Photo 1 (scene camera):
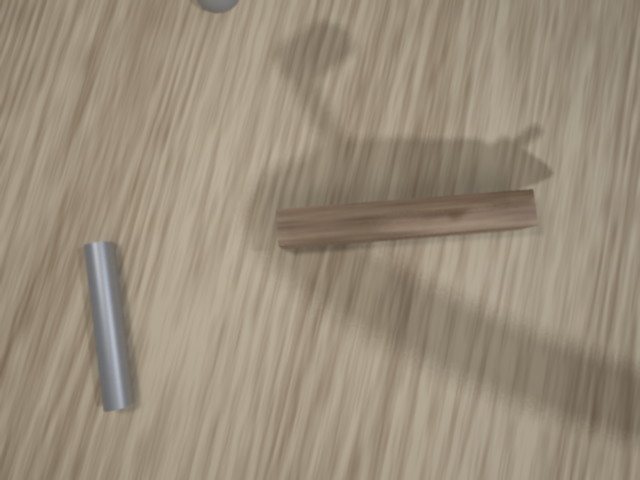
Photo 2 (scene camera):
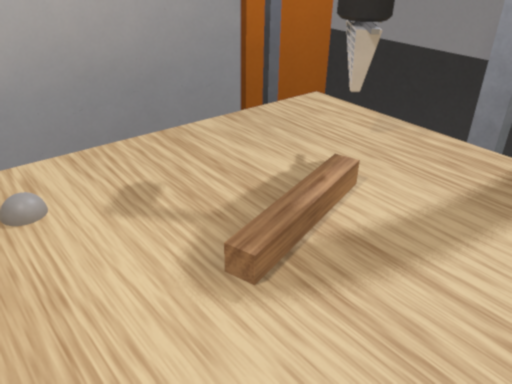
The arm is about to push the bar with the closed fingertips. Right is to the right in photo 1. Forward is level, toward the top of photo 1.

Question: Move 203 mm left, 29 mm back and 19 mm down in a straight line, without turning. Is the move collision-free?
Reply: Yes.
